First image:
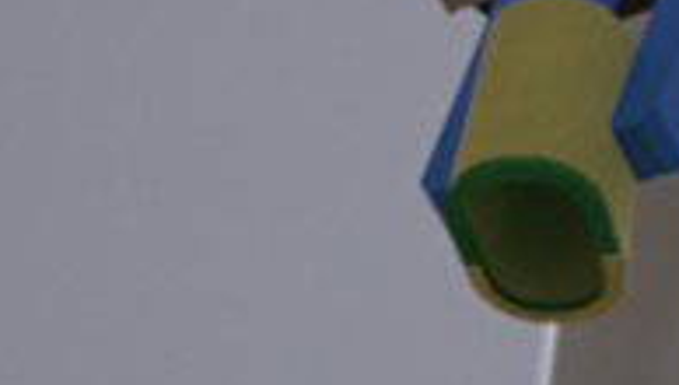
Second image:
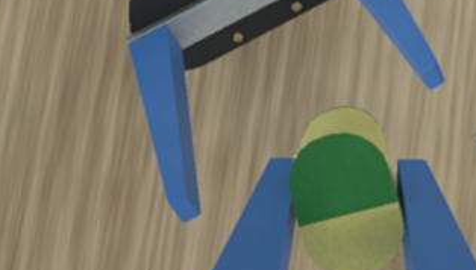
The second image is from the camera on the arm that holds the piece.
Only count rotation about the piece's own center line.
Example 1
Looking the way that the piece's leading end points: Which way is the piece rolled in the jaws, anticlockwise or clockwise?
Anticlockwise

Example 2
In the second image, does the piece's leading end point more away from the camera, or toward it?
Away
